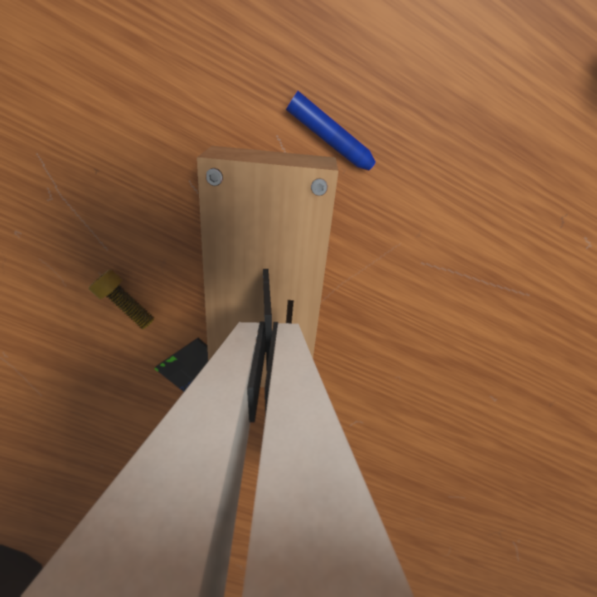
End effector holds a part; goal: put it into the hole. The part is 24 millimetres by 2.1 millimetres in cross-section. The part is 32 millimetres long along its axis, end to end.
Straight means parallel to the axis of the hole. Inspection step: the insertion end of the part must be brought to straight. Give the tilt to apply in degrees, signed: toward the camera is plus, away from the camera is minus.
2.8°

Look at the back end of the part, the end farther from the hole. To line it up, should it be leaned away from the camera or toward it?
Away

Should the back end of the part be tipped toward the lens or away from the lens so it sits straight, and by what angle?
Away from the lens, 2.8°

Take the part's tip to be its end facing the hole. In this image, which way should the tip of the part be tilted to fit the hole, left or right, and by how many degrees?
Right, 7.7 degrees

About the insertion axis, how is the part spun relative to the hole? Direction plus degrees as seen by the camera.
CCW 3.6°

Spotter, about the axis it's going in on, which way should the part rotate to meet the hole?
Clockwise

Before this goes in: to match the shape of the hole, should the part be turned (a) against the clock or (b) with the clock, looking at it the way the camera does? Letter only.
b

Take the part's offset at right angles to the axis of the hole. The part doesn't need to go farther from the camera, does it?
Yes, it does.

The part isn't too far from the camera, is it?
No, it isn't.

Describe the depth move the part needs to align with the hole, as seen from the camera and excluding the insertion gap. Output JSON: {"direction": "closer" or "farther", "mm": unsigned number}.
{"direction": "farther", "mm": 12.2}

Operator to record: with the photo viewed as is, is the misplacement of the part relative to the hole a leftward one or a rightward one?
Leftward

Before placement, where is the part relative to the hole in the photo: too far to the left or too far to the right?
It's too far to the left.

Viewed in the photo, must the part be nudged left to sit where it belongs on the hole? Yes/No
No
